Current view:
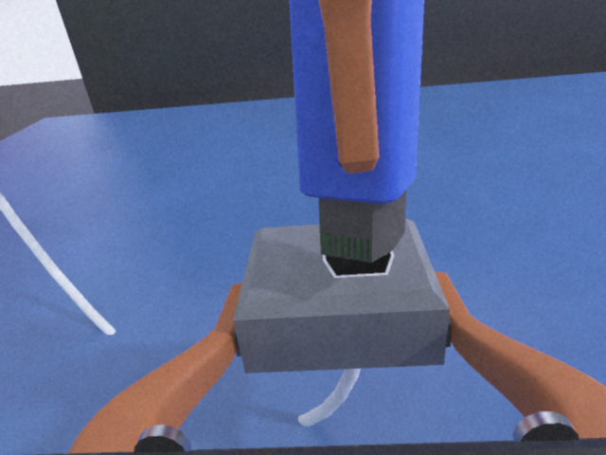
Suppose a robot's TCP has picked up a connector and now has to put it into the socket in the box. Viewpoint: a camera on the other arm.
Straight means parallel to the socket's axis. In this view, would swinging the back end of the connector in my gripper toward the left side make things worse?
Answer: No

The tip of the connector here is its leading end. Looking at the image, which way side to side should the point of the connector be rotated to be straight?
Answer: Right

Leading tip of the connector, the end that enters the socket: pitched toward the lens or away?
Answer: Toward the lens

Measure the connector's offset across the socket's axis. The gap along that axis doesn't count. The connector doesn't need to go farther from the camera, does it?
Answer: Yes, it does.

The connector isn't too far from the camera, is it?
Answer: No, it isn't.

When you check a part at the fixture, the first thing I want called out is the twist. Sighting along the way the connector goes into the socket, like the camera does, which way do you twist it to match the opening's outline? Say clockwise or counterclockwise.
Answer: counterclockwise

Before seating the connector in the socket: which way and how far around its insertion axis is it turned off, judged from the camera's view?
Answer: clockwise 24°
